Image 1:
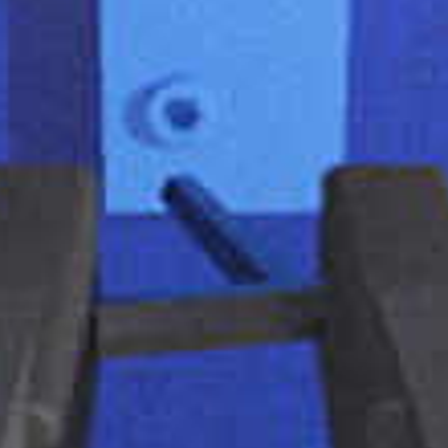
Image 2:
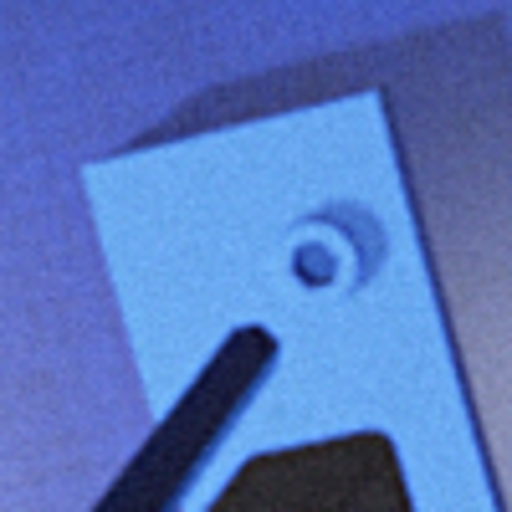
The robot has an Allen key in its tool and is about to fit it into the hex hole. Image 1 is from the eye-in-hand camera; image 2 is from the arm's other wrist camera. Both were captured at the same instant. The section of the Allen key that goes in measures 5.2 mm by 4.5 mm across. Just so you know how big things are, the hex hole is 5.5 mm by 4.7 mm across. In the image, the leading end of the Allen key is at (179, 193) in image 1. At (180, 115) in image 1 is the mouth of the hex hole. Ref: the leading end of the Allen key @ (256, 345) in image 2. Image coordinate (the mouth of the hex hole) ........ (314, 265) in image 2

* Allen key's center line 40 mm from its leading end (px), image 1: (274, 291)
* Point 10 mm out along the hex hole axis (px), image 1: (179, 145)
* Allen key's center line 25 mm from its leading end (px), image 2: (139, 503)
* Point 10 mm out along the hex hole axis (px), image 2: (294, 284)
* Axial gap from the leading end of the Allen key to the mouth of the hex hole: 27.8 mm
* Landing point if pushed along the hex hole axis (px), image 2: (317, 282)
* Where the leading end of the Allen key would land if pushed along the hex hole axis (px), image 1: (182, 102)
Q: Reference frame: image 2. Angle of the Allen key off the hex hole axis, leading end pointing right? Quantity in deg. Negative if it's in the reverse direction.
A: 8.5
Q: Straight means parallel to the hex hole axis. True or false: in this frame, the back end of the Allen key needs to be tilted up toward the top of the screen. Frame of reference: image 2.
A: True
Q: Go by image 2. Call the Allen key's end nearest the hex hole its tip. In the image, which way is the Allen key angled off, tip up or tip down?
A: Tip up
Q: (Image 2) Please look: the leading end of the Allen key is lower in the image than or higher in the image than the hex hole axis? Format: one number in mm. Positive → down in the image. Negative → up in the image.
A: 1.8
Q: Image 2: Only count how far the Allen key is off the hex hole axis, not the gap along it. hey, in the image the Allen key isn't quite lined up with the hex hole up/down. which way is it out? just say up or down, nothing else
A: down
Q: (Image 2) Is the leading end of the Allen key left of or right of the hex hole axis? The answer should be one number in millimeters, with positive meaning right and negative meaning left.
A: 0.3
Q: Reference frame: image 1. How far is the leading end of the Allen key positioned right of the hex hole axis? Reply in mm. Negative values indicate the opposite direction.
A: 0.2
